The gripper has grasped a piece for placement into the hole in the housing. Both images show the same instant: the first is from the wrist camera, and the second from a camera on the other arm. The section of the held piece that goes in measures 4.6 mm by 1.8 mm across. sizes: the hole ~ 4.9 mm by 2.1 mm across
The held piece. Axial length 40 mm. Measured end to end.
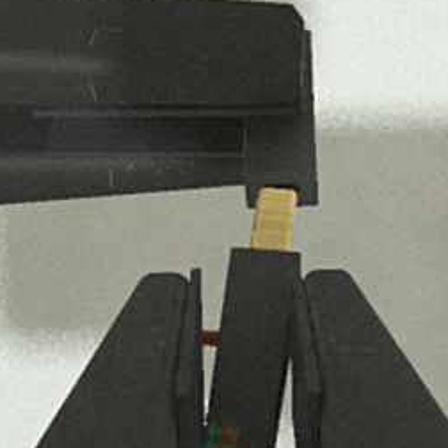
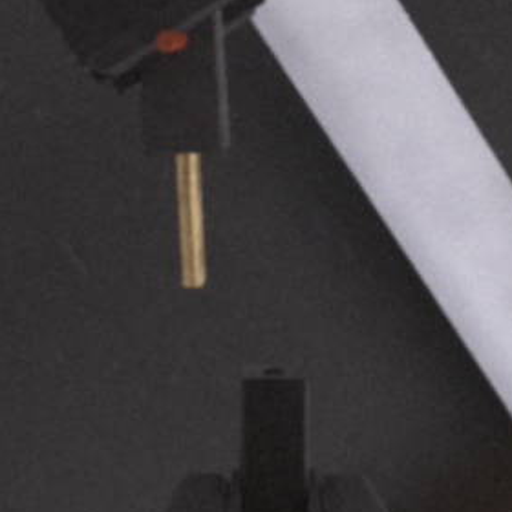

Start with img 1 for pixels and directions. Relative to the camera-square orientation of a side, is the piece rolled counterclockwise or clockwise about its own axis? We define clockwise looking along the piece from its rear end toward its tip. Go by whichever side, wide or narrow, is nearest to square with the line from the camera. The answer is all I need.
counterclockwise
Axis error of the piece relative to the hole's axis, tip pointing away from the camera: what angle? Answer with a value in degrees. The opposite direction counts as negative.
2
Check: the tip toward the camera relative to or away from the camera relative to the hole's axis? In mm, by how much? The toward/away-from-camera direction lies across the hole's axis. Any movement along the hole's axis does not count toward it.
toward, 8 mm
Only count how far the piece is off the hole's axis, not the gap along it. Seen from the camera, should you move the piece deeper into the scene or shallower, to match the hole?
Deeper
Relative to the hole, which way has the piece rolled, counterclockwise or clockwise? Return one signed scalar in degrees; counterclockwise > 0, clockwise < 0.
-3
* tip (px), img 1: (277, 194)
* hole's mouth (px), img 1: (281, 189)
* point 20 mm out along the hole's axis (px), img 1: (282, 311)
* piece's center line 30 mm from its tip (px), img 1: (246, 397)
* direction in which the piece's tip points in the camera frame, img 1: [0.10, -0.69, 0.72]
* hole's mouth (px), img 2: (274, 371)
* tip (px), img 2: (194, 282)
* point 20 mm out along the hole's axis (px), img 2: (274, 162)
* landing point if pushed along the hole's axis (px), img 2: (195, 371)
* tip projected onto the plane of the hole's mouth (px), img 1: (277, 144)
